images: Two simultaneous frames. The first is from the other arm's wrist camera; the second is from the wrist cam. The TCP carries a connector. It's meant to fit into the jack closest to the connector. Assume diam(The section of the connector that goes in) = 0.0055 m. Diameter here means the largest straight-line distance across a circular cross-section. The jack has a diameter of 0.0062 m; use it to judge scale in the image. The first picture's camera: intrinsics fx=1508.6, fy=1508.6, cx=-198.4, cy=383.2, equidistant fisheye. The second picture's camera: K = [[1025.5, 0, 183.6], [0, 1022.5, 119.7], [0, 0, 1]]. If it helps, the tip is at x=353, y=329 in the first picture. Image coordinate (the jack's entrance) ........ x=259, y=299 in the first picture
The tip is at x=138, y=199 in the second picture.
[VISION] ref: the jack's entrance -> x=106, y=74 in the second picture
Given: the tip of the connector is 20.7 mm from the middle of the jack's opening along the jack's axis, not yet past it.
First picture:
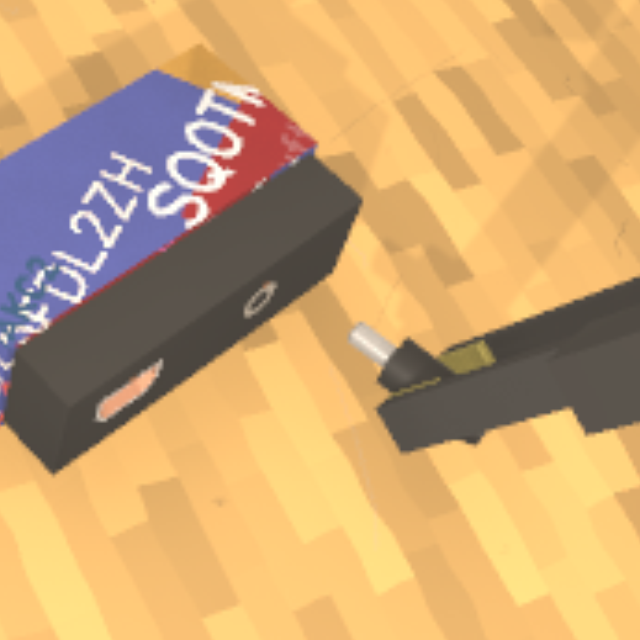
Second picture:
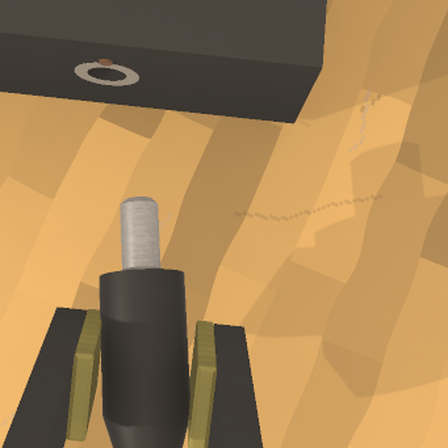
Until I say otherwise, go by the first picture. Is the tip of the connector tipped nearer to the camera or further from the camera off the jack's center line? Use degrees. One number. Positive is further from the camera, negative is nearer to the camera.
-5
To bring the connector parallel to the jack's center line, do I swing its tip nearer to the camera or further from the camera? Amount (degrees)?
further, 5°
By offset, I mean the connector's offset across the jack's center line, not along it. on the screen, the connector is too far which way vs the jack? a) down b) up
b
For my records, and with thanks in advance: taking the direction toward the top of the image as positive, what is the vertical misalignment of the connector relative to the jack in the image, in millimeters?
+9.6 mm
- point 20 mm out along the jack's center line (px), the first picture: x=321, y=359
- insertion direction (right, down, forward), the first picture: [-0.59, -0.68, 0.44]
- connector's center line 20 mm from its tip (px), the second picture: x=144, y=339
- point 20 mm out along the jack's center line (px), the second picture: x=90, y=198
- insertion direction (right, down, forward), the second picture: [0.10, -0.95, 0.29]
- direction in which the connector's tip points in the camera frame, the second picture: [-0.05, -0.96, 0.28]
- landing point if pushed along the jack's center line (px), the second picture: x=154, y=65
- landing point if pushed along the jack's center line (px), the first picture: x=287, y=268
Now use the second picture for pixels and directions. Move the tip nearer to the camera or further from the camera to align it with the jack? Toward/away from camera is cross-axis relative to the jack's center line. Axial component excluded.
further
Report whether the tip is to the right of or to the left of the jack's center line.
right
